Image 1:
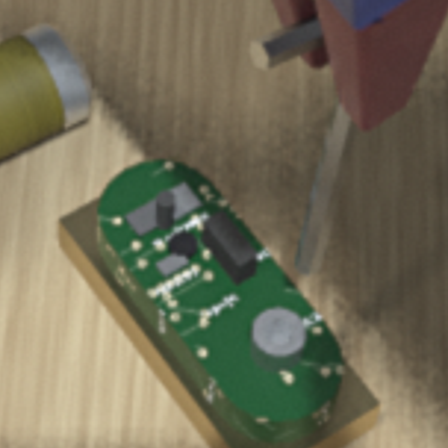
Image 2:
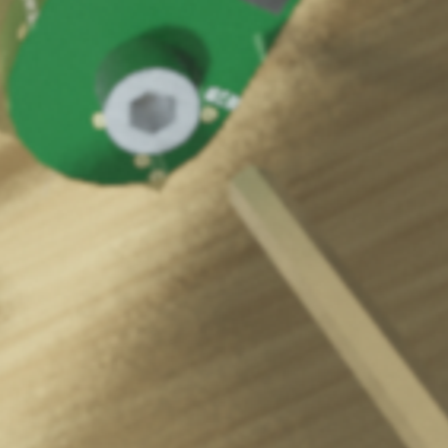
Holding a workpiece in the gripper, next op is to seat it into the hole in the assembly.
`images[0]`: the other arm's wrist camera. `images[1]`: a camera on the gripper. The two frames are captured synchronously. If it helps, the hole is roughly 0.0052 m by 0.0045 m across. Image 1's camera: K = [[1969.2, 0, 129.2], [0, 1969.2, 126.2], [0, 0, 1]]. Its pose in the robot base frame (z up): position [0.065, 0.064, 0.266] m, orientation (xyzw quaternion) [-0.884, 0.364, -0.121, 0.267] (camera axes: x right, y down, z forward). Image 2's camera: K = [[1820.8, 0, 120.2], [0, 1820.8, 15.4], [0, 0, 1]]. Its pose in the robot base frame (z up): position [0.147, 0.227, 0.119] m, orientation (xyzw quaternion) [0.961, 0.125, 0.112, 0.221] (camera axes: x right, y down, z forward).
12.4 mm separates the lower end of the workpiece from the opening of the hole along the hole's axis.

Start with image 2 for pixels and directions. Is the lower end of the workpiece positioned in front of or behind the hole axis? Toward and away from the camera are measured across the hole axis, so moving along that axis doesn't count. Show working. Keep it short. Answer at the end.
Image 2: tip at (250, 184), hole at (152, 112)
Image 1: tip at (306, 266), hole at (279, 331)
Let g be the gap along the axis, d the offset away from image 2's camera, and s the offset to the right in image 2
s ≈ 5.9 mm
In image 2 it looks 8.8 mm out along the axis: 0.53 g + 0.85 d - 0.03 s = 8.8
In image 1 it looks 2.6 mm across the axis (right is positive): 1.0 d - 0.04 s = 2.6
Solving: g = 12.4 mm, d = 2.8 mm
Final answer: Behind
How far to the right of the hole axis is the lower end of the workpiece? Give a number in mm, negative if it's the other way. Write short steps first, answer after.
Tip at (250, 184), hole at (152, 112)
Gap along the axis ≈ 12.4 mm
Pushed straight in, it lands at (220, 113)
Its miss has a component of 63.4 px to the right
Scale that way ≈ 10.72 px/mm
Offset = 63.4 / 10.72 = 5.9 mm
Final answer: 5.9
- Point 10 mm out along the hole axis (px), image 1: (284, 302)
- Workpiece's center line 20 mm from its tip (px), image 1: (327, 186)
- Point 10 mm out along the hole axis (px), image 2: (172, 168)
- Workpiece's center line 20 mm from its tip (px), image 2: (348, 314)
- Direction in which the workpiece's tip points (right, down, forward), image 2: [-0.32, -0.43, 0.84]
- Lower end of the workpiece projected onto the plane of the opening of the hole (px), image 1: (299, 303)
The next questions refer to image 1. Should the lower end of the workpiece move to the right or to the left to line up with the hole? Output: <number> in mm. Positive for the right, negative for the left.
-2.5
